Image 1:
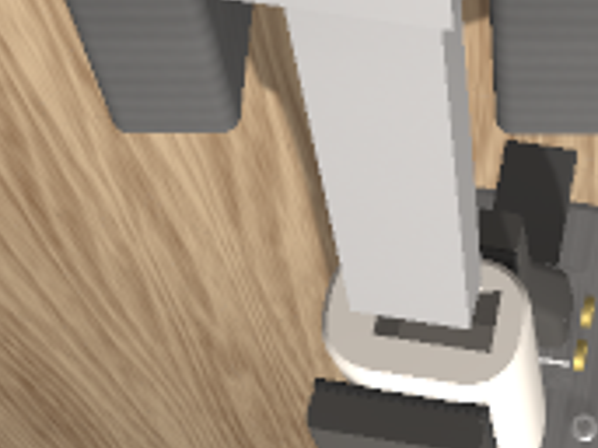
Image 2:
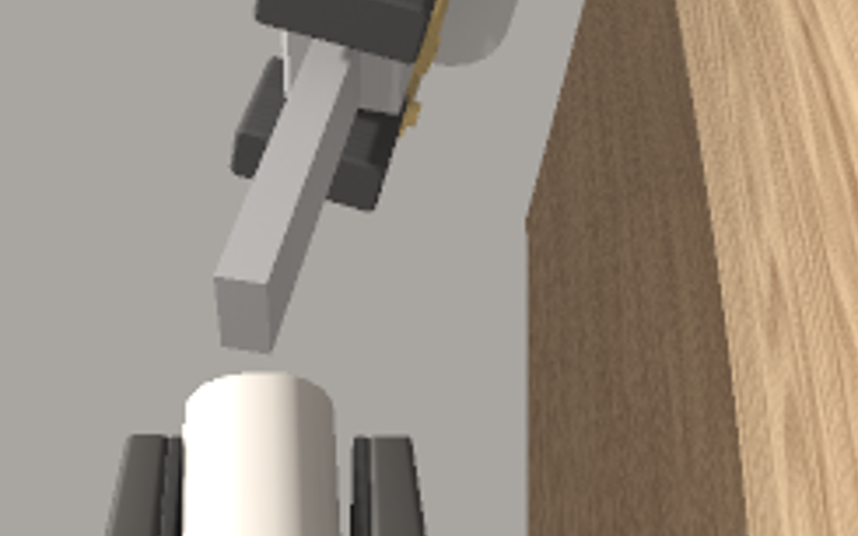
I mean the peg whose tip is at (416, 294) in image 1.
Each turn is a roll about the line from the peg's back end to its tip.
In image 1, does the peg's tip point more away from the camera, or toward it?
Away
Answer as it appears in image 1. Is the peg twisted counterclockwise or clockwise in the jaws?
Clockwise
